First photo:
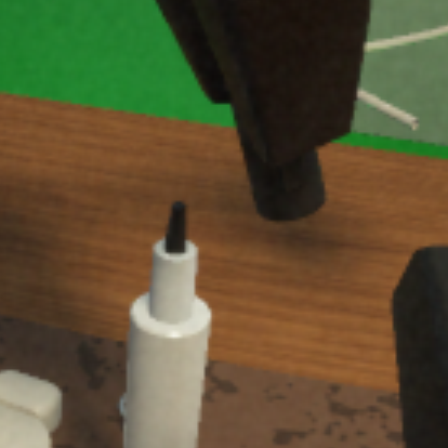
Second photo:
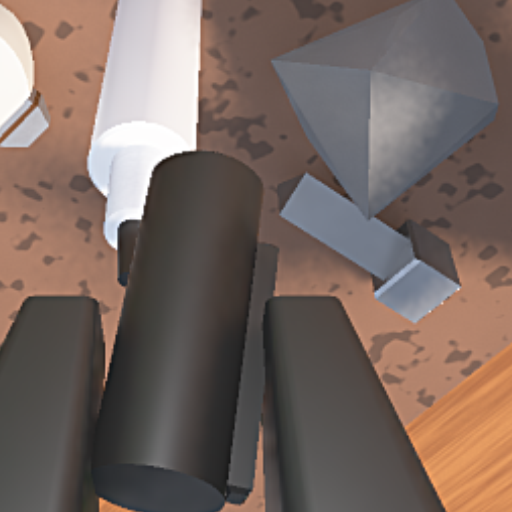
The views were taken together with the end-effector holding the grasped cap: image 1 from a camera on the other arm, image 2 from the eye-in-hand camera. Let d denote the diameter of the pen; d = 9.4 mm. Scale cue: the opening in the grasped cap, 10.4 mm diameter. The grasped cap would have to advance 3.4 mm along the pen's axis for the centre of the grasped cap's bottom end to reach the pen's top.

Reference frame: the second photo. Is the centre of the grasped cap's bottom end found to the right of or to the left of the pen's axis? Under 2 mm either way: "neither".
right
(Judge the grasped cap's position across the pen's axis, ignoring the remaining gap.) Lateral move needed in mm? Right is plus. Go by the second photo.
-8.9 mm
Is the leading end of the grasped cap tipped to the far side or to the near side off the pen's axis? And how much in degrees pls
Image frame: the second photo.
near side, 17°
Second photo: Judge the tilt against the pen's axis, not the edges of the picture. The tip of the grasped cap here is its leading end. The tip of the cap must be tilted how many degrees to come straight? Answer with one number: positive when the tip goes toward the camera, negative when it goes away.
-17°
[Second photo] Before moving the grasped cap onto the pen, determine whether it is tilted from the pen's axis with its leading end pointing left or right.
right
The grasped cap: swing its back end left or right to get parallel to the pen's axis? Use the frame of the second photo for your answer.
right
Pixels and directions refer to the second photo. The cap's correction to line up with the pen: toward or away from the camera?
Away
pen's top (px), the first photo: (178, 205)
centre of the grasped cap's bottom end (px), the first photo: (291, 203)
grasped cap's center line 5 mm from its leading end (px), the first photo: (286, 180)
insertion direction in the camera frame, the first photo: [-0.05, 0.92, 0.39]
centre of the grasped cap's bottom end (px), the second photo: (207, 184)
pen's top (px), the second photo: (128, 280)
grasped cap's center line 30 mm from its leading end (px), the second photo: (165, 424)
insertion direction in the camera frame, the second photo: [0.03, -0.56, 0.83]
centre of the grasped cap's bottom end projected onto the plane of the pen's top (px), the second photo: (207, 167)
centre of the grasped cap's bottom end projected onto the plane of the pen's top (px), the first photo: (289, 218)
